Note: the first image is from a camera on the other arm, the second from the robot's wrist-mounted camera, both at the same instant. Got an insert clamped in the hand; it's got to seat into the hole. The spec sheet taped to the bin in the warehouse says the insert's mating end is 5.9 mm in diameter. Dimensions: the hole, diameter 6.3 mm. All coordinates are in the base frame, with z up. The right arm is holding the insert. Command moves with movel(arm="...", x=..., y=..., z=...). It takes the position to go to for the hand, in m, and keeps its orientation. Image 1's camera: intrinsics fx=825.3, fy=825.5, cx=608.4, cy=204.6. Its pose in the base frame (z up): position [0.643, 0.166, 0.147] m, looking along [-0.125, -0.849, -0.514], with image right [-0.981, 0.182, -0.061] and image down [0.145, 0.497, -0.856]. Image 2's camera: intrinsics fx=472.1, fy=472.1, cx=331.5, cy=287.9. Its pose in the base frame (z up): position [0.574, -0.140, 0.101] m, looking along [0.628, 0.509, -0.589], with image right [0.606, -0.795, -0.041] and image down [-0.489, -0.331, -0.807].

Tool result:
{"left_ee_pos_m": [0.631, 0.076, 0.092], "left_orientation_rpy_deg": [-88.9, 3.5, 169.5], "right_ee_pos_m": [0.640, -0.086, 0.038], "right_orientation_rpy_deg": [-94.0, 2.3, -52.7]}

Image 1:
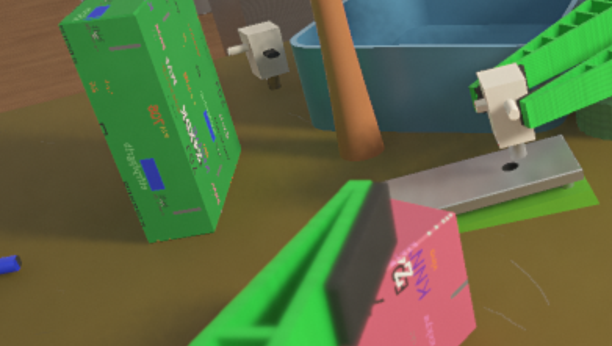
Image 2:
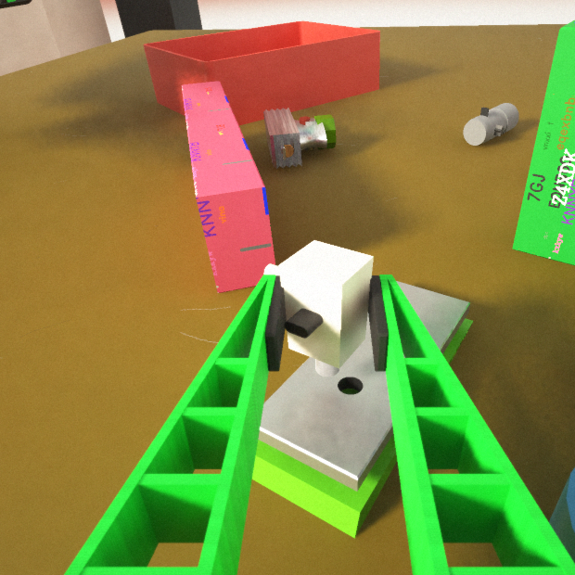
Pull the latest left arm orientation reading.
[-88.9, 3.5, 169.5]
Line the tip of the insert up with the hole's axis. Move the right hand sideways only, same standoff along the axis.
movel(arm="right", x=0.644, y=-0.090, z=0.038)
